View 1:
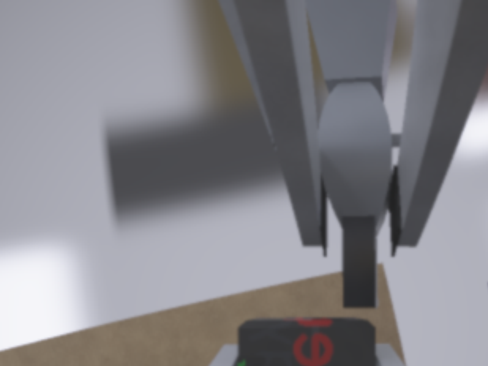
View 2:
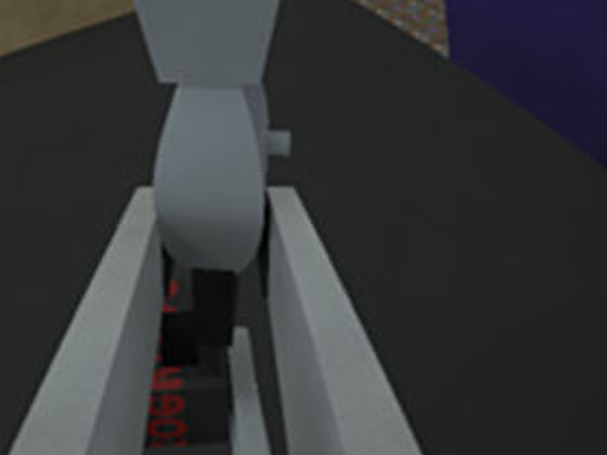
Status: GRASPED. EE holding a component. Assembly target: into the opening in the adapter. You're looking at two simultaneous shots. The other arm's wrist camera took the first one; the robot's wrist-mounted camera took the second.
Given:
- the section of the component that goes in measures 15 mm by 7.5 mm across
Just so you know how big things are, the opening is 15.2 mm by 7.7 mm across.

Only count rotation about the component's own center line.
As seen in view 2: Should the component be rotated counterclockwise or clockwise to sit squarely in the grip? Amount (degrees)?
Counterclockwise, 5.7 deg
